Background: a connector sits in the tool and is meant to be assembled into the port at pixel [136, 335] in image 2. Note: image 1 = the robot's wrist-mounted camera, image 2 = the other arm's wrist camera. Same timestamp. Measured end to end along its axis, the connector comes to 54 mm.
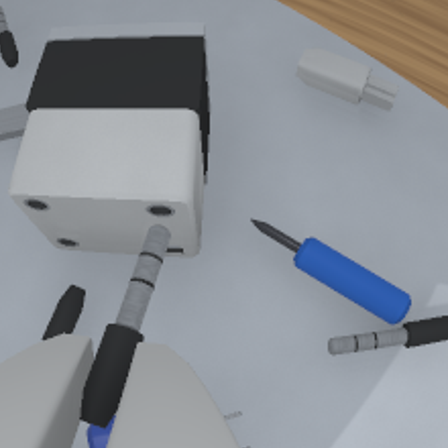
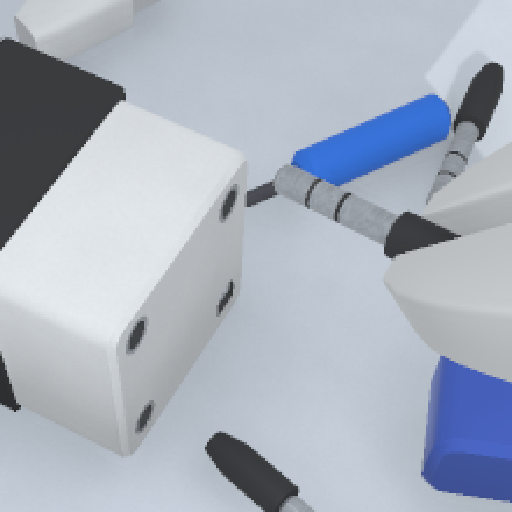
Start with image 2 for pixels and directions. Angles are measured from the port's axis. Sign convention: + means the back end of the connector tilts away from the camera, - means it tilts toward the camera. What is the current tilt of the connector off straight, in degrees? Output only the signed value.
-13
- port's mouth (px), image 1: (36, 204)
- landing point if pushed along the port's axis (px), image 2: (236, 157)
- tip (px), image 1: (161, 229)
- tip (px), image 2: (280, 176)
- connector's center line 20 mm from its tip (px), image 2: (357, 214)
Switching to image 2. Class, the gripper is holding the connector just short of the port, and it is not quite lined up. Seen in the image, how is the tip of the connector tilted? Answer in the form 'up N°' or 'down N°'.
up 3°
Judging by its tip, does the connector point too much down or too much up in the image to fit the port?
up
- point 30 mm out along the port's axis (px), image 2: (262, 395)
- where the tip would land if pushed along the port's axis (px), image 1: (164, 194)
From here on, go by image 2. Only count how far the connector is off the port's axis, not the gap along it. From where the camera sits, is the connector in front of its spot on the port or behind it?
behind
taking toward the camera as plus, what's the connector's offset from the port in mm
-15.6 mm
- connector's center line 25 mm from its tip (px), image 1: (131, 313)
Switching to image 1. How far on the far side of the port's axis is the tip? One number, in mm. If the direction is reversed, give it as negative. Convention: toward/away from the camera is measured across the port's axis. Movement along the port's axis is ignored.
-24.4
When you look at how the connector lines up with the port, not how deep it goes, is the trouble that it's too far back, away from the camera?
No
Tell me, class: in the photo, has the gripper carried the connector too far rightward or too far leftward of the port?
It has carried it too far rightward.
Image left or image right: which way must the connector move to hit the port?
Image left
